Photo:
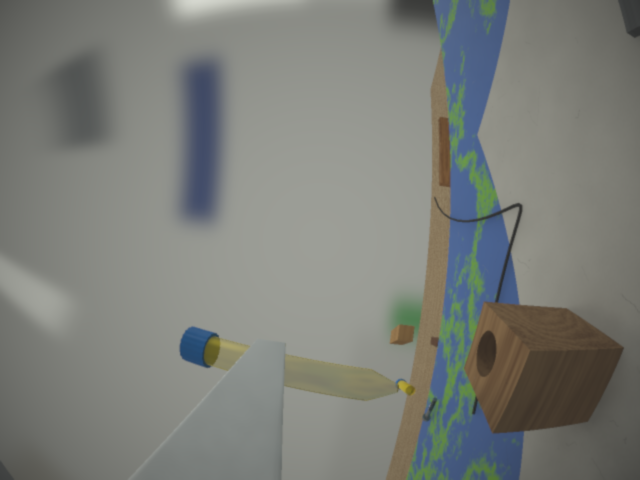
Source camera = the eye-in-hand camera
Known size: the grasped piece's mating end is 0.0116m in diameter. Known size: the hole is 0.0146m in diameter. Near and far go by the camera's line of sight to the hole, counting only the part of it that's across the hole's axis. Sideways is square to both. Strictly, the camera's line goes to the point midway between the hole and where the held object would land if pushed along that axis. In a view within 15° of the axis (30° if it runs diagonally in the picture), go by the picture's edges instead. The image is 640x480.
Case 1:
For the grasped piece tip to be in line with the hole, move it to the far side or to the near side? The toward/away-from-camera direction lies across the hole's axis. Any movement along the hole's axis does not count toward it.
near side
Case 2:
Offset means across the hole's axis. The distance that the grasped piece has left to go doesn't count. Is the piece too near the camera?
No
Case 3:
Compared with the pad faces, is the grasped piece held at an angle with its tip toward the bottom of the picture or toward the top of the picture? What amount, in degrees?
up, 1°
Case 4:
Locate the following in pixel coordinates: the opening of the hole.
(485, 353)
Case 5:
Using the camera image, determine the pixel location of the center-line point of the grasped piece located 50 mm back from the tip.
(259, 363)
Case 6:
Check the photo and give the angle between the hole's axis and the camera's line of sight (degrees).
64°
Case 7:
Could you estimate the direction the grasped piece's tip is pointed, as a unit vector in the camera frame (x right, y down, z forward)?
[0.98, 0.13, -0.17]
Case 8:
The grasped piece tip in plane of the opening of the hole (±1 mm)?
no
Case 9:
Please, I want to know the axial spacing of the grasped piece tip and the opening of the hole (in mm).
23.5 mm
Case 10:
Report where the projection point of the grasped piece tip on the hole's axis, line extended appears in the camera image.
(414, 348)
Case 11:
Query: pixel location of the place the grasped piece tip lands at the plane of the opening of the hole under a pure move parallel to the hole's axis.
(460, 392)
